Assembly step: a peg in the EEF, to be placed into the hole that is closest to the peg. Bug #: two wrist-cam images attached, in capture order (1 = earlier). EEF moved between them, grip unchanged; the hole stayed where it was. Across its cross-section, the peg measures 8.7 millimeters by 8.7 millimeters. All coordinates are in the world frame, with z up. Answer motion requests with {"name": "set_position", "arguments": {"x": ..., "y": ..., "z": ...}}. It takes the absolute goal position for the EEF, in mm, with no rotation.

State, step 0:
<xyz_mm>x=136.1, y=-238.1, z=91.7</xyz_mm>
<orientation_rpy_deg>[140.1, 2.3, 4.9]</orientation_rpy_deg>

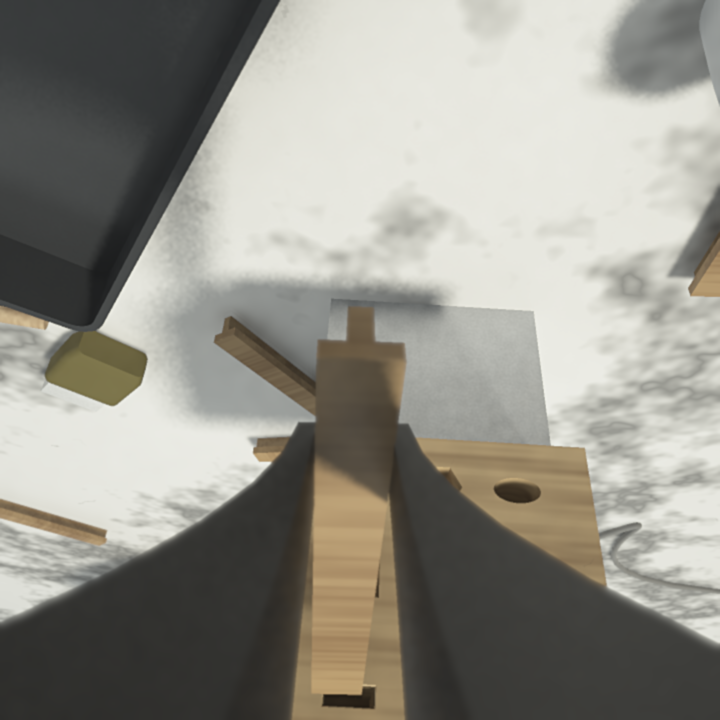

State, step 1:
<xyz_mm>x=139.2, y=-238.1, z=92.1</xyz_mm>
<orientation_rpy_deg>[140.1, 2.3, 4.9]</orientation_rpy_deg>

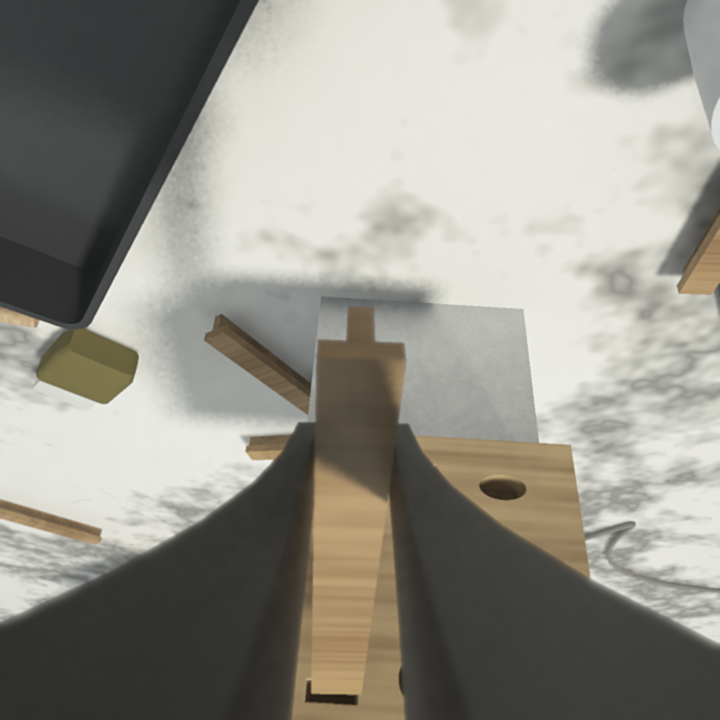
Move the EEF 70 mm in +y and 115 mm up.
{"name": "set_position", "arguments": {"x": 139.2, "y": -168.1, "z": 207.1}}
